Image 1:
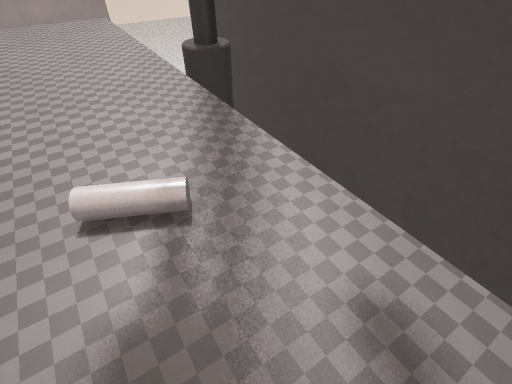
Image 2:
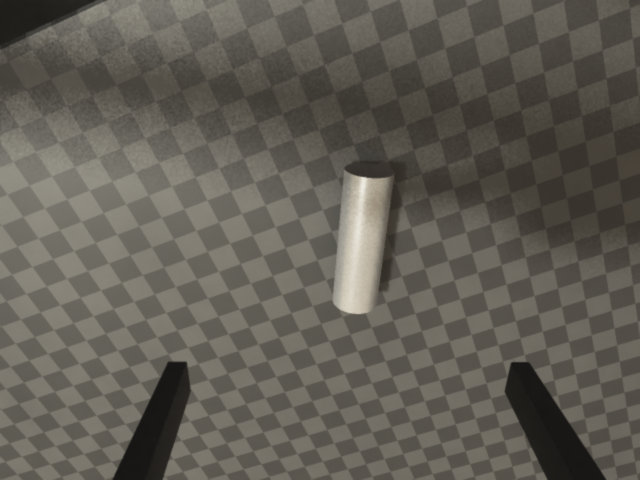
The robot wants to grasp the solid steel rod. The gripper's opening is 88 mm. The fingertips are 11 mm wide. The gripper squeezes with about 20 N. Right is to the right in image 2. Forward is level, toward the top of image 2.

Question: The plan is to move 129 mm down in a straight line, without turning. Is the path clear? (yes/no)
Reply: yes
